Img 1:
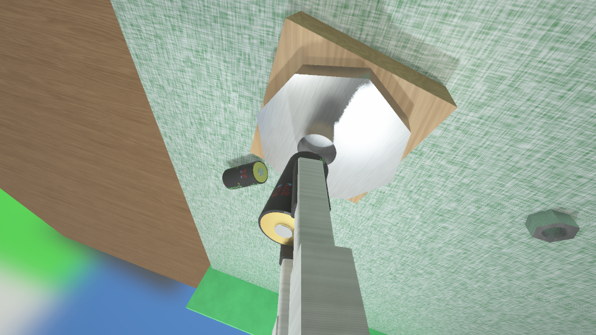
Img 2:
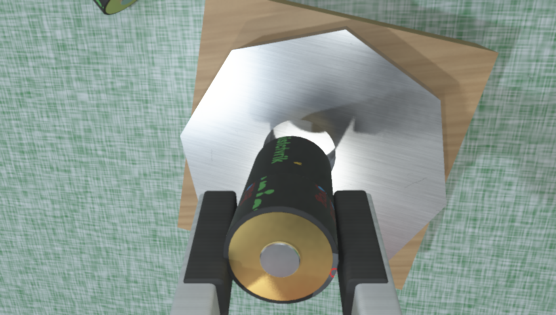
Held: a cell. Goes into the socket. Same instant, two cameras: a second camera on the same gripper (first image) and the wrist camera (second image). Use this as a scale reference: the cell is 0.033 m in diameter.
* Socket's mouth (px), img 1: (316, 151)
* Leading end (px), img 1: (308, 168)
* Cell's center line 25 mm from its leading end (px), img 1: (300, 189)
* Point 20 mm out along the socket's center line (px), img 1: (311, 165)
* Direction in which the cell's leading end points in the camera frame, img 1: [0.26, -0.58, 0.77]
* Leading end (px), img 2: (292, 172)
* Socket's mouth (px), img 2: (298, 155)
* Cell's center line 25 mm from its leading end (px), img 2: (288, 199)
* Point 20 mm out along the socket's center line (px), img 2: (292, 171)
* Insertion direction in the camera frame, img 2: [0.17, -0.36, 0.92]
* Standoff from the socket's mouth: 24.3 mm
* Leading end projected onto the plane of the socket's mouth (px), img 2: (299, 152)
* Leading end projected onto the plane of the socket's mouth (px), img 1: (314, 150)

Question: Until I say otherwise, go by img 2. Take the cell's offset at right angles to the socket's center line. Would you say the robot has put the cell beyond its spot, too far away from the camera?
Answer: No

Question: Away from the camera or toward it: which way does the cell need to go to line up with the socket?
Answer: away

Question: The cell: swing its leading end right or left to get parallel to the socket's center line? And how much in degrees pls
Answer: 5 deg right

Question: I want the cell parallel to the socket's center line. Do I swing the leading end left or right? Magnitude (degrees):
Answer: 5 deg right

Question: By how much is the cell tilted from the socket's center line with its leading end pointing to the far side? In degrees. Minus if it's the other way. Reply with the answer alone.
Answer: 2

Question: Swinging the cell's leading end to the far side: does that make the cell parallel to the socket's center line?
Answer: No
